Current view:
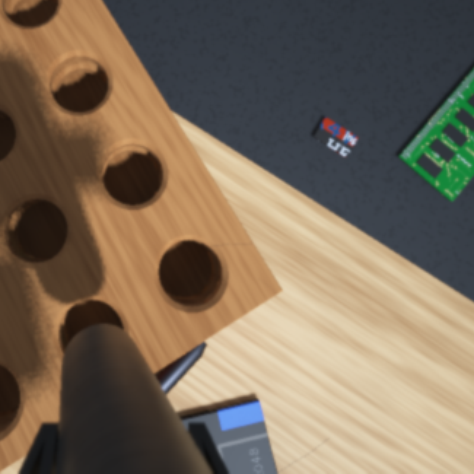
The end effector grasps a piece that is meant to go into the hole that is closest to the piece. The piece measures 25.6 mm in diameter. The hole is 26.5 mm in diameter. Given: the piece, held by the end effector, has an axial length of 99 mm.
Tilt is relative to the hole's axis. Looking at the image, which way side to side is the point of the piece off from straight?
Left

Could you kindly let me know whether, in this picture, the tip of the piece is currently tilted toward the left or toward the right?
The tip is tilted toward the left.

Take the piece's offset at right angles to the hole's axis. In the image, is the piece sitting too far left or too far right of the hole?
Right

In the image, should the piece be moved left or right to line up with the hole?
Left

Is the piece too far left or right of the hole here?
right

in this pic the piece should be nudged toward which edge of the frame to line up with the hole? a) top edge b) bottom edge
a

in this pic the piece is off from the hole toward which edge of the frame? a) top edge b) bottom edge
b
